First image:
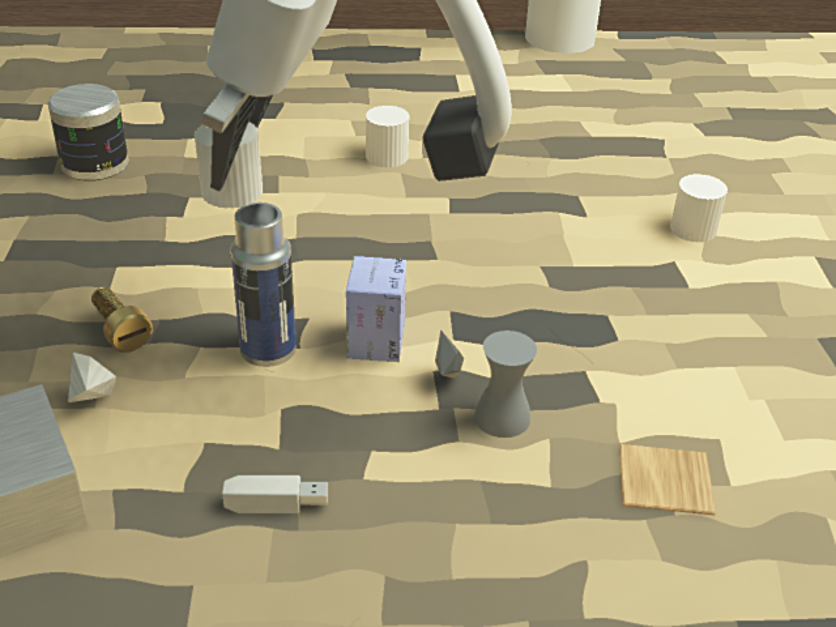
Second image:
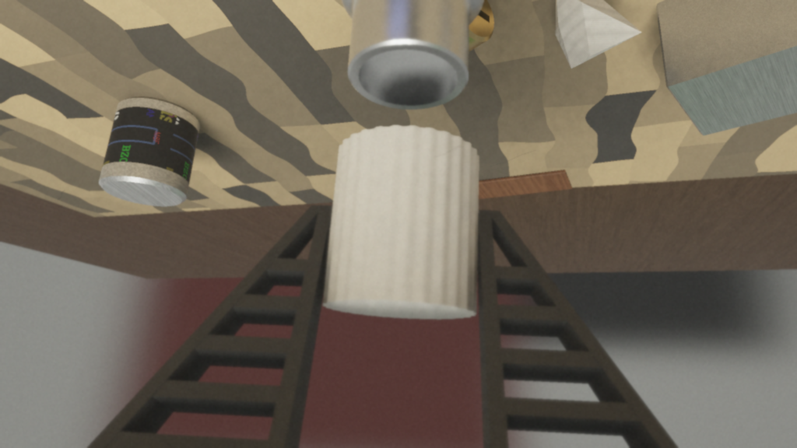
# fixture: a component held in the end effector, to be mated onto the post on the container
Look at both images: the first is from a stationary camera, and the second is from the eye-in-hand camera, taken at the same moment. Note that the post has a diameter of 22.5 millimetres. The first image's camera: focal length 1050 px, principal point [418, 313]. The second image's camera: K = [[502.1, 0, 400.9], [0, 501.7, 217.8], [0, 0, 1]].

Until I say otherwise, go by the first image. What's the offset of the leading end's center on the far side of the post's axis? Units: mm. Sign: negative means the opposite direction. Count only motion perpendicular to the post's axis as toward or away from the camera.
4.2

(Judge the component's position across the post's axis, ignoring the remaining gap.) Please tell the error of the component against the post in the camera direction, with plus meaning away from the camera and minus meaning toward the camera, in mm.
+4.2 mm

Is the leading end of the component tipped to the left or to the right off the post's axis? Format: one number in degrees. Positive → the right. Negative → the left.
0

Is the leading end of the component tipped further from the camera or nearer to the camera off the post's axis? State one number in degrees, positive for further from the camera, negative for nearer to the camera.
-1

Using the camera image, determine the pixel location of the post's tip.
[258, 214]

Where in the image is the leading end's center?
[232, 192]

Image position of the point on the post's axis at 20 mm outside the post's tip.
[255, 177]

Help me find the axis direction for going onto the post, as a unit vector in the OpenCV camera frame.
[-0.03, 0.78, 0.62]

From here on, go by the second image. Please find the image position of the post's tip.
[407, 80]

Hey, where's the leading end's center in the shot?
[408, 157]

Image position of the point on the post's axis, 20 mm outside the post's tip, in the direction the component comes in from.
[403, 179]

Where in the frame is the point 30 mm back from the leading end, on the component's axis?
[399, 306]

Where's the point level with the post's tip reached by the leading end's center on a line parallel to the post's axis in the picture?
[410, 112]

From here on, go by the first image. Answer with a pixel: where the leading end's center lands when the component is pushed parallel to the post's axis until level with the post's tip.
[233, 211]
